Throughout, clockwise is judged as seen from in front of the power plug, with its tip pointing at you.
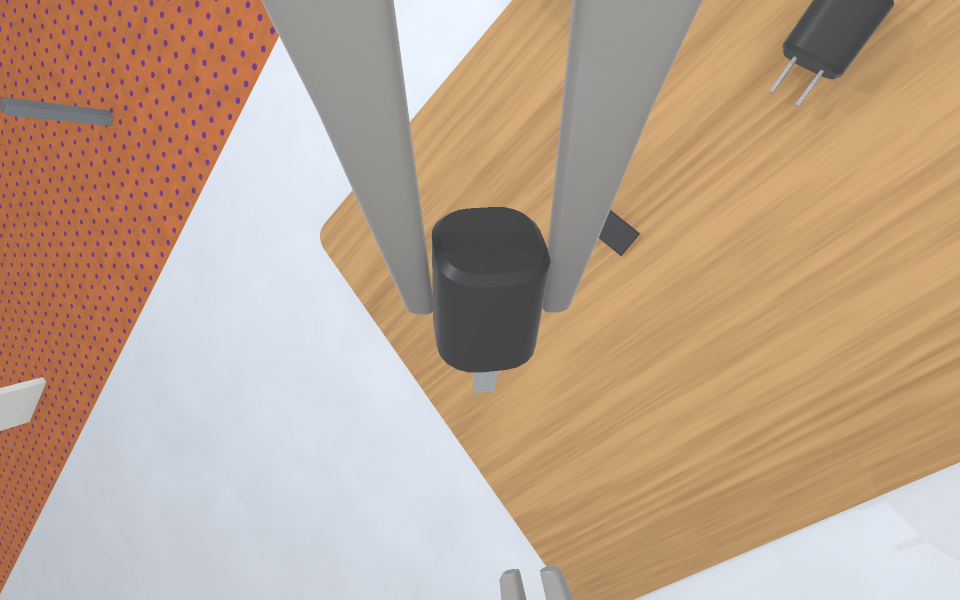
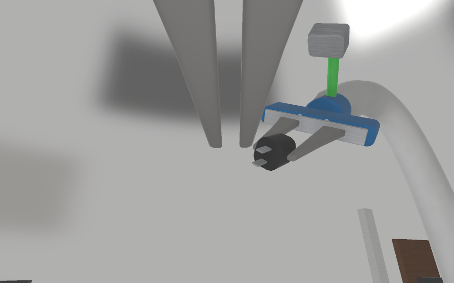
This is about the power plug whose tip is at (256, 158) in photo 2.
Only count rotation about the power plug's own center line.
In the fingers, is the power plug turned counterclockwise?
No
